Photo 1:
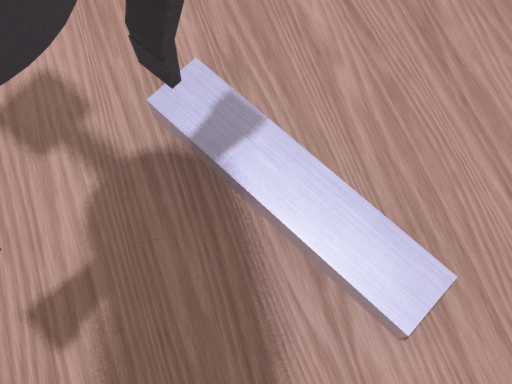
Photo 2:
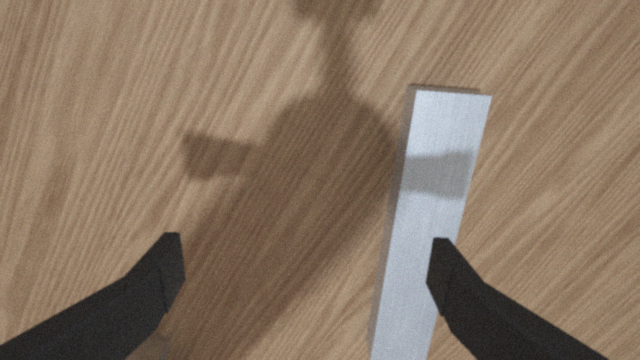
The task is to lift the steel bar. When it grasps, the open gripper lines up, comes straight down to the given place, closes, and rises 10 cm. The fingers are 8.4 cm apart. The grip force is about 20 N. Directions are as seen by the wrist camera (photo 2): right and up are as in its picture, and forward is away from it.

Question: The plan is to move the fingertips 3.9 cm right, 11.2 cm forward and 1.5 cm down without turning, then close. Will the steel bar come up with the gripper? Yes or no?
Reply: No

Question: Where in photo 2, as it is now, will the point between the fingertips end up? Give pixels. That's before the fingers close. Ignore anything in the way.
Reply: [373, 244]

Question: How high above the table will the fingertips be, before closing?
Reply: 1.0 cm

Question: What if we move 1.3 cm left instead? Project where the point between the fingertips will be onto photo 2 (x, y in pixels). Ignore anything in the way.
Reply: [267, 258]

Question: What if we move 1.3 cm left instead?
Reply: [268, 258]

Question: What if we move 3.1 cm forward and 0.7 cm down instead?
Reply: [309, 259]

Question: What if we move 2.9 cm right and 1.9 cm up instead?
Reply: [390, 204]

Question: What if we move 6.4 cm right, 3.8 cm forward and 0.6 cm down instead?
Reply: [454, 252]

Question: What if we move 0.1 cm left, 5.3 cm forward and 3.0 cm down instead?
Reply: [308, 295]
